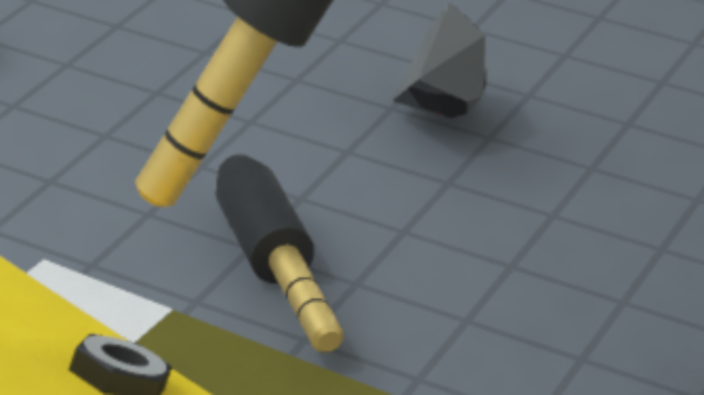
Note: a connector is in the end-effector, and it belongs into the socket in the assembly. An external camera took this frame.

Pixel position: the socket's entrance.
(125, 355)

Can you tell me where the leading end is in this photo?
(151, 197)

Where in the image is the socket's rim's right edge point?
(149, 363)

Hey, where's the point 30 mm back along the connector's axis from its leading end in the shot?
(263, 19)

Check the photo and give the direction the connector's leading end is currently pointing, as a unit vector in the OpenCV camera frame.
[-0.48, 0.79, 0.38]

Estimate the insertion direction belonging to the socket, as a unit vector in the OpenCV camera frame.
[-0.31, 0.91, 0.29]

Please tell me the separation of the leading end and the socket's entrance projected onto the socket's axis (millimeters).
20.7 mm

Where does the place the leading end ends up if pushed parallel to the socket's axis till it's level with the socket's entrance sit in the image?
(105, 332)

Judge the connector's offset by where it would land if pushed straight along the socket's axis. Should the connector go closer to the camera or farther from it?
Closer

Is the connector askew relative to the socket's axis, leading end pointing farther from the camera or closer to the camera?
farther

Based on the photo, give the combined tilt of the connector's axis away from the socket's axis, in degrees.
13°
